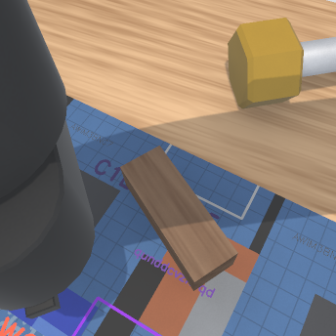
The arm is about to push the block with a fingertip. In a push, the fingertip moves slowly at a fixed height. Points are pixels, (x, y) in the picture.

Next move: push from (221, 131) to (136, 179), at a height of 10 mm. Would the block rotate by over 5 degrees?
Yes
